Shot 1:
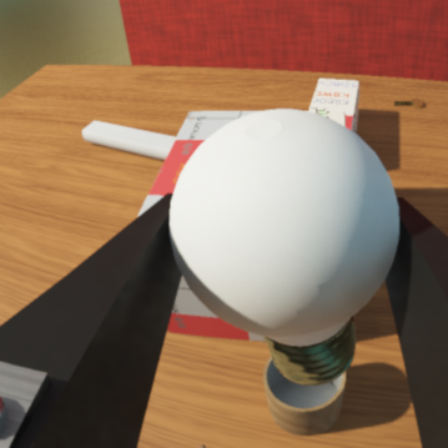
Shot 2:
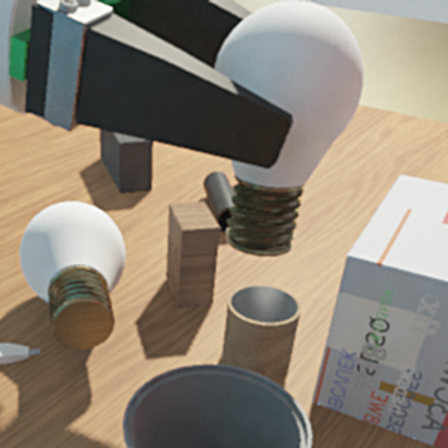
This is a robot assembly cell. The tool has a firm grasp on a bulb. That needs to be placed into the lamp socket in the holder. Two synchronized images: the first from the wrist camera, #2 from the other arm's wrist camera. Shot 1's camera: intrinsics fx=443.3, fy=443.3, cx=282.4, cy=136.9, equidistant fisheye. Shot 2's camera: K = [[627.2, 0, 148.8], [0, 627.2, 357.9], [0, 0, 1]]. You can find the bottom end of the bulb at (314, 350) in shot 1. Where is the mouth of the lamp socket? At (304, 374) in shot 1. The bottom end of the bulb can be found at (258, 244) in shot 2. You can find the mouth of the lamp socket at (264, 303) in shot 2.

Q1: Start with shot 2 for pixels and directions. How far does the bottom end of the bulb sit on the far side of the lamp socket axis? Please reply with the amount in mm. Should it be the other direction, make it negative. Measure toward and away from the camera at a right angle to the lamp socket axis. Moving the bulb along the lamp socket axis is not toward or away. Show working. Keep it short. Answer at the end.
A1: Shot 2: lower end at (258, 244), lamp socket at (264, 303)
Shot 1: lower end at (314, 350), lamp socket at (304, 374)
Let g be the gap along the axis, d the offset away from shot 2's camera, and s the offset to the right in shot 2
s ≈ -5.6 mm
In shot 2 it looks 21.8 mm out along the axis: 0.84 g + 0.54 d + 0.01 s = 21.8
In shot 1 it looks 3.2 mm across the axis (right is positive): -0.97 d - 0.22 s = 3.2
Solving: g = 27.3 mm, d = -2.0 mm
Answer: -2.0
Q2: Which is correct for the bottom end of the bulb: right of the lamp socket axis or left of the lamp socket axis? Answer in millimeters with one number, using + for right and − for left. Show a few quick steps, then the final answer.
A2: Lower end at (258, 244), lamp socket at (264, 303)
Gap along the axis ≈ 27.3 mm
Pushed straight in, it lands at (250, 304)
Its miss has a component of 14.0 px left
Scale that way ≈ 2.49 px/mm
Offset = 14.0 / 2.49 = 5.6 mm
Answer: -5.6
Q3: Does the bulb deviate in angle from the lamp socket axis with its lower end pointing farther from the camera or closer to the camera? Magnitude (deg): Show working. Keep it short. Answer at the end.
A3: Lower end at (258, 244)
50 mm back along its center line: (282, 104)
If it were straight, that would be at (277, 108)
The difference has a component of 5.2 px farther from the camera
At about 0.92 px/mm, that's 5.2 / 0.92 = 5.7 mm
Its rear end leans asin(5.7 / 50) = 7° that way, so its lower end points closer to the camera
Answer: closer, 7 degrees
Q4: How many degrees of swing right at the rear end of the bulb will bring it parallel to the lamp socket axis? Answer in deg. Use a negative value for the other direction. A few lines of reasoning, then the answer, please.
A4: Lower end at (258, 244)
50 mm back along its center line: (282, 104)
If it were straight, that would be at (277, 108)
The difference has a component of 4.3 px right
At about 3.05 px/mm, that's 4.3 / 3.05 = 1.4 mm
Its rear end leans asin(1.4 / 50) = 2° that way, so its lower end points left
Answer: -2
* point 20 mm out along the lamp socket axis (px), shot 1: (303, 348)
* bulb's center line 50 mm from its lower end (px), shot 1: (288, 242)
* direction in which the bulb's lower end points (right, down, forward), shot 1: [0.17, 0.83, 0.54]
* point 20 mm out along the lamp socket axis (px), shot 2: (271, 260)
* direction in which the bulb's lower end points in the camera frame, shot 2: [-0.07, 0.84, 0.54]
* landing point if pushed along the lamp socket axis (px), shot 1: (313, 386)
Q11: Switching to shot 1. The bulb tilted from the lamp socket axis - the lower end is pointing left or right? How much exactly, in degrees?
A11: right, 7 degrees
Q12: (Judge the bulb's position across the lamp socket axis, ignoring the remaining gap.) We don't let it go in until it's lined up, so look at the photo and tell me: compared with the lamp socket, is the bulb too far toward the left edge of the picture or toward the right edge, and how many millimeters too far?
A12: Toward the right edge, 3.4 mm
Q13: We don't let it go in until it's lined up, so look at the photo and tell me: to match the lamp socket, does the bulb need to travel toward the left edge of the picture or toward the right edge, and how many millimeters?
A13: Toward the left edge, 3.4 mm
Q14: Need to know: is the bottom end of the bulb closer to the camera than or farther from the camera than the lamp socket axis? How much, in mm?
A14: closer, 4.9 mm
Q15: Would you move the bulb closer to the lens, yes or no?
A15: No
